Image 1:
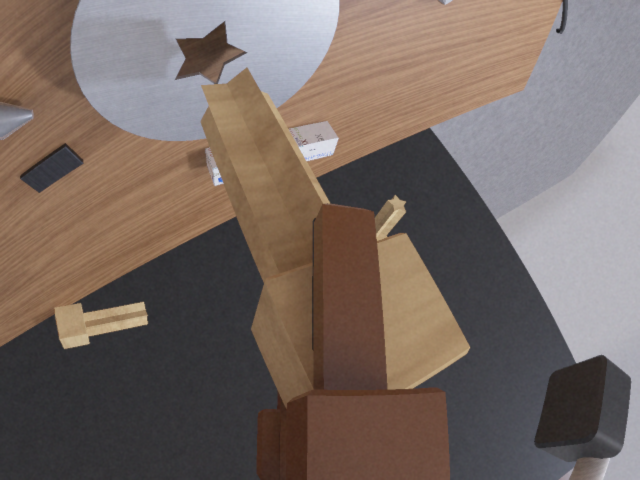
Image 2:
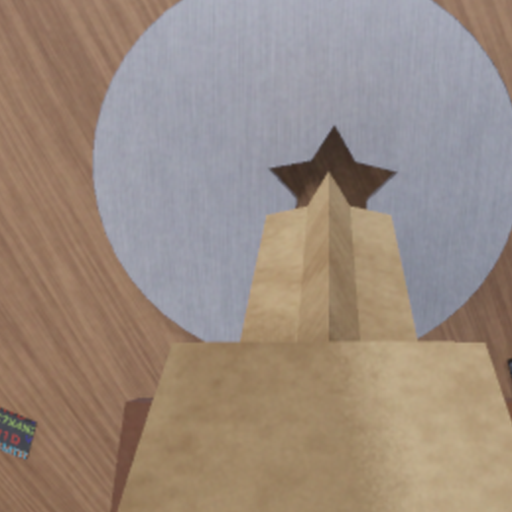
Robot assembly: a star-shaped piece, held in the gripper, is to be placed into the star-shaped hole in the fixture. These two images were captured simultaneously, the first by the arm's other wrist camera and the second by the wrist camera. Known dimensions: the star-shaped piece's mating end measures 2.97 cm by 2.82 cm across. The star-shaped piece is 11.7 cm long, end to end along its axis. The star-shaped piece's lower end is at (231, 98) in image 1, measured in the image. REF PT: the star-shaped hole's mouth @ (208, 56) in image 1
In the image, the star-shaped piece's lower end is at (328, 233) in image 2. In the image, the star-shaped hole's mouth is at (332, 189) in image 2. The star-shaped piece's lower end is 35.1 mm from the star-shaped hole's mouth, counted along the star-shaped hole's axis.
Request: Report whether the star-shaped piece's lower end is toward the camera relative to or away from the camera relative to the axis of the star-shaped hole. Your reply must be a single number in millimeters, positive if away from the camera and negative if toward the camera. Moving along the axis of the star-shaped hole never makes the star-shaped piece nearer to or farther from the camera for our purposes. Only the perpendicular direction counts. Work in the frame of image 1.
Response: -1
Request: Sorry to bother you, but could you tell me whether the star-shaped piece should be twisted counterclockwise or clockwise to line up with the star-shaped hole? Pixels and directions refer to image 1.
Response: Clockwise
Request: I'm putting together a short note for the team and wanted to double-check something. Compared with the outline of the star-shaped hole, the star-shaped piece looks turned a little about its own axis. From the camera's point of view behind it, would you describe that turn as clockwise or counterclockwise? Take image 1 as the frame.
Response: Counterclockwise
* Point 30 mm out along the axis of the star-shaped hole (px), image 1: (225, 93)
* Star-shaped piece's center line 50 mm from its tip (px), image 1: (277, 196)
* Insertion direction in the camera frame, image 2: [0.00, -0.57, 0.82]
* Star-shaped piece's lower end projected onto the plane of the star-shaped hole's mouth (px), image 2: (328, 186)
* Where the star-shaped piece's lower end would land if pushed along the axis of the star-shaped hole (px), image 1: (210, 54)
